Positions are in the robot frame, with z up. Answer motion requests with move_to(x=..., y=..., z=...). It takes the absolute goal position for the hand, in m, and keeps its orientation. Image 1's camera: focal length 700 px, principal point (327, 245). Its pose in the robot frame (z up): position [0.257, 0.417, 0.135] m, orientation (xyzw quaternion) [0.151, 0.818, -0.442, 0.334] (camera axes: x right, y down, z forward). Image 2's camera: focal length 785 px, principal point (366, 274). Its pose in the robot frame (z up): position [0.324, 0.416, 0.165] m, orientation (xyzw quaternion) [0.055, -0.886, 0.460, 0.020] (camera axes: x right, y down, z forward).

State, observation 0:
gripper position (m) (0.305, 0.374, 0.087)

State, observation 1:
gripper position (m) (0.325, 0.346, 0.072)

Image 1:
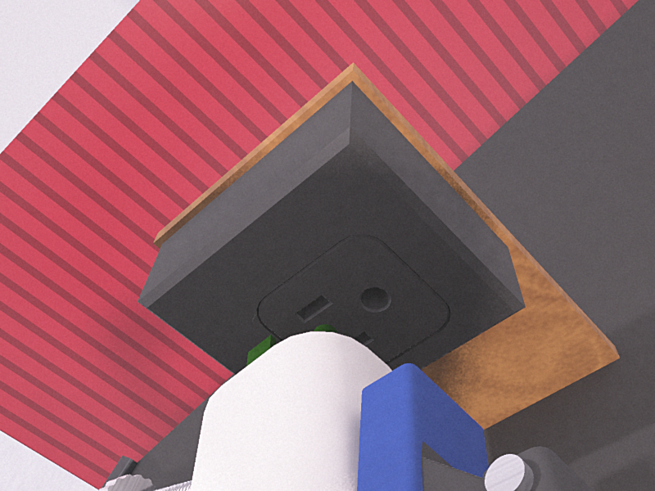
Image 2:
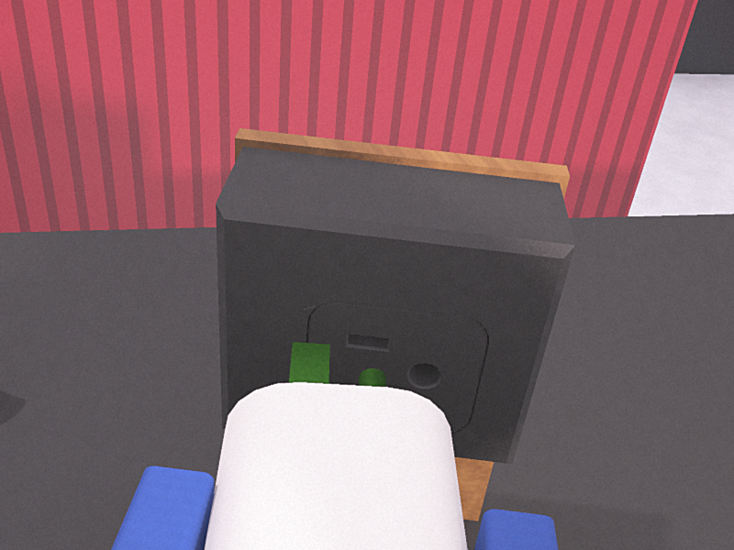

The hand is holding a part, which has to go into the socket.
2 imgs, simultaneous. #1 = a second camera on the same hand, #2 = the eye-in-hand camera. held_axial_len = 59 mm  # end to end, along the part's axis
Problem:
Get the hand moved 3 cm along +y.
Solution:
move_to(x=0.325, y=0.376, z=0.072)
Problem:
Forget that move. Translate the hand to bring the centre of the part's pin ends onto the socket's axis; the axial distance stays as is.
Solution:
move_to(x=0.315, y=0.346, z=0.068)
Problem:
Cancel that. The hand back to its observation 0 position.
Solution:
move_to(x=0.305, y=0.374, z=0.087)
